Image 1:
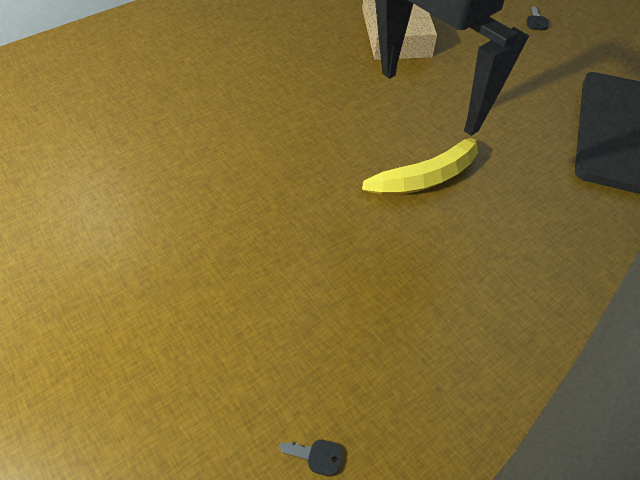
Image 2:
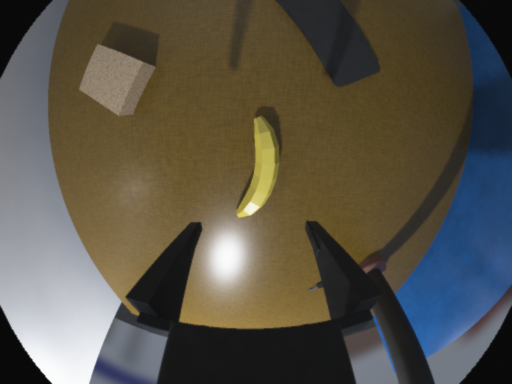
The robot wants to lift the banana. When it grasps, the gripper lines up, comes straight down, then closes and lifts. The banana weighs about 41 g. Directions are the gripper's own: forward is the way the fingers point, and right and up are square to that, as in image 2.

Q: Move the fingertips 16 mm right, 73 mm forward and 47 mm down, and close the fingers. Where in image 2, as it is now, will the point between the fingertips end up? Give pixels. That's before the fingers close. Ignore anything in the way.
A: [266, 221]

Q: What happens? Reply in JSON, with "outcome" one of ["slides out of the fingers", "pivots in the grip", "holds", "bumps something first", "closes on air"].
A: {"outcome": "closes on air"}
